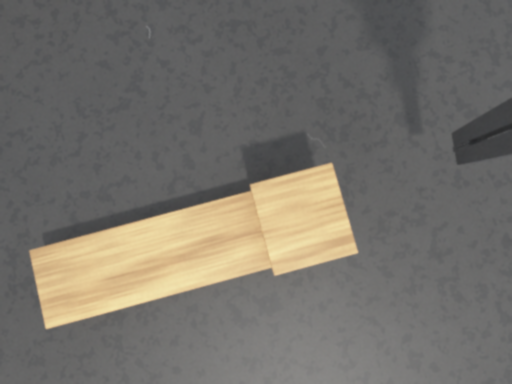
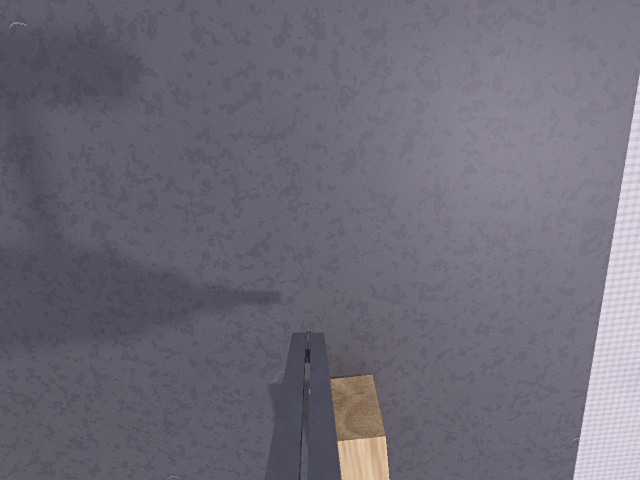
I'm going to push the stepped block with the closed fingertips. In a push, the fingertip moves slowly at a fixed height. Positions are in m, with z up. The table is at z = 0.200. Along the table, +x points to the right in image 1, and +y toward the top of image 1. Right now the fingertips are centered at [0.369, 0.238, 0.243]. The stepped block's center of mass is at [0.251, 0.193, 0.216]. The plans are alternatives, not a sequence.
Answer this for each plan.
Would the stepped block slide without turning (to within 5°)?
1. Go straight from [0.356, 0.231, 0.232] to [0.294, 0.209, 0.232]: Yes
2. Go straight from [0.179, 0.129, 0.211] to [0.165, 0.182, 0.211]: No
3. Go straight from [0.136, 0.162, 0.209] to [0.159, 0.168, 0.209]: Yes
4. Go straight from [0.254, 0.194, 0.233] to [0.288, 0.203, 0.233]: Yes
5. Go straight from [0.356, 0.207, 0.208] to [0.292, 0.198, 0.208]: Yes
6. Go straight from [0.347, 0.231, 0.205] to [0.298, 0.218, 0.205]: Yes
